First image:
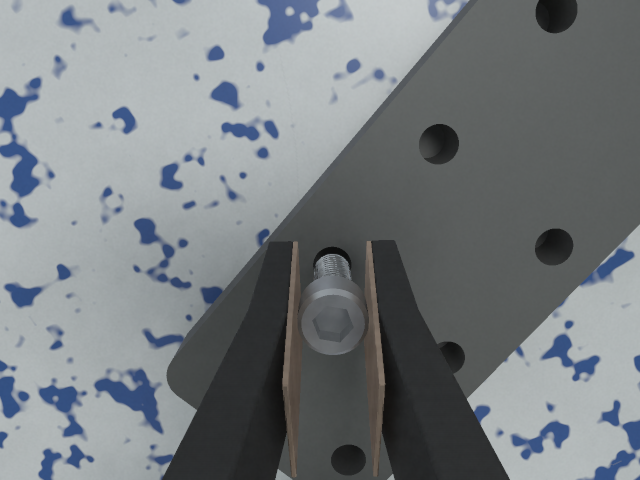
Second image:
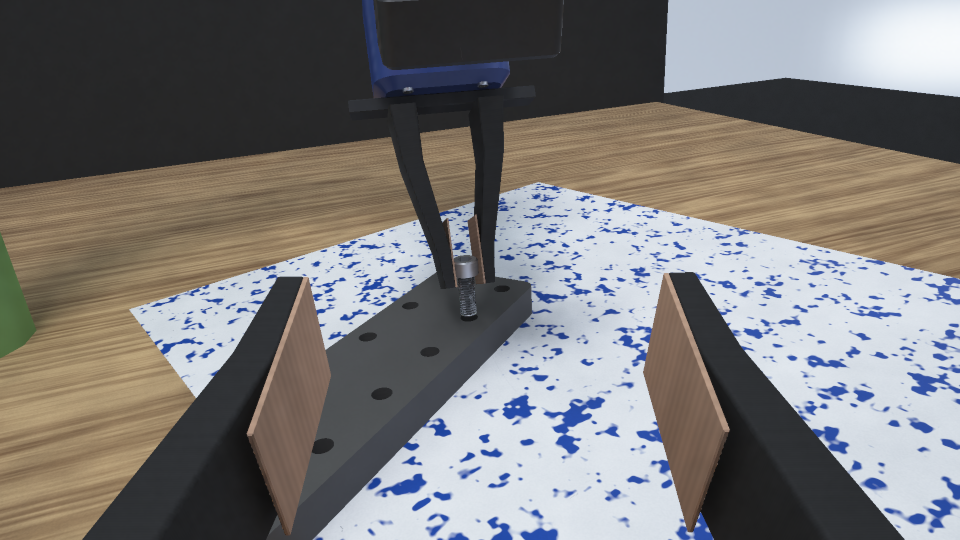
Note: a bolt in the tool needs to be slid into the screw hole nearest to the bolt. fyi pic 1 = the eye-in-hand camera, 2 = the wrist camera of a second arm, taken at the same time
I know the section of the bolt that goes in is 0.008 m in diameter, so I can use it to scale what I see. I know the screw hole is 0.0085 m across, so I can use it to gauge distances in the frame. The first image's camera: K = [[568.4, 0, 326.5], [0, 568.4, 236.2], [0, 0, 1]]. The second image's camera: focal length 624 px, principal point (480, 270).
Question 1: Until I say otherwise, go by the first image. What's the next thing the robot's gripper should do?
Swing the bolt's rear end 2° toward the viewer, pivoting on its tip. Move the bolt 1 mm toward the viewer. Then guide it straight in.
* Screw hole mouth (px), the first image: (332, 265)
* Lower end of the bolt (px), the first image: (332, 270)
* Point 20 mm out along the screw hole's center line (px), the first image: (334, 295)
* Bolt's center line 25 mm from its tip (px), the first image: (332, 317)
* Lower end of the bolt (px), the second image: (468, 313)
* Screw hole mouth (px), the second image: (469, 317)
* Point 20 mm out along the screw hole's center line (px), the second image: (465, 279)
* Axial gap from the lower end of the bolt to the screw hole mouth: 2 mm
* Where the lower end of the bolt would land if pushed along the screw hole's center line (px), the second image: (468, 316)
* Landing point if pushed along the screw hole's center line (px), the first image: (332, 267)
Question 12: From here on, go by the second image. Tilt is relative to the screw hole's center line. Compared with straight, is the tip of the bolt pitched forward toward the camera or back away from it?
The tip is pitched forward toward the camera.
